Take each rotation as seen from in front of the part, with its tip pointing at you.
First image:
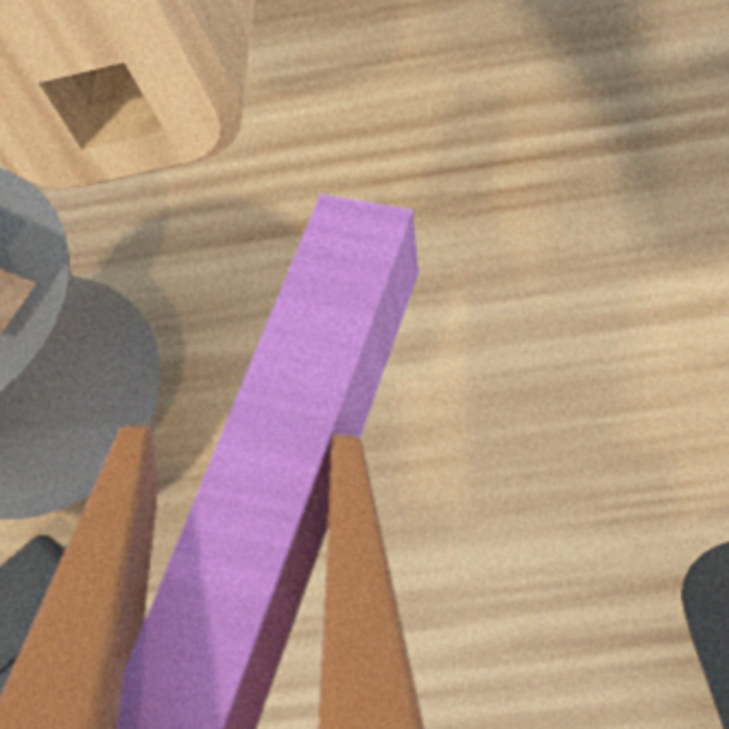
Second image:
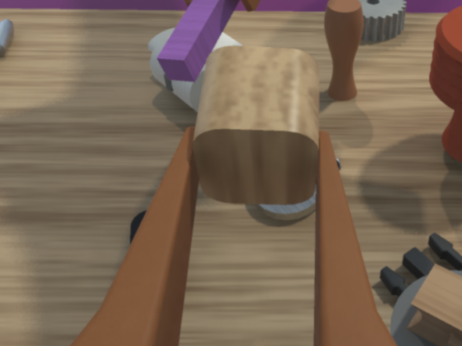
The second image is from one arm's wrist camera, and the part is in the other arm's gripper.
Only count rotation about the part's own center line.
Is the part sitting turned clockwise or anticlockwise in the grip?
Clockwise
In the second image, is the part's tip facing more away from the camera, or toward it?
Toward
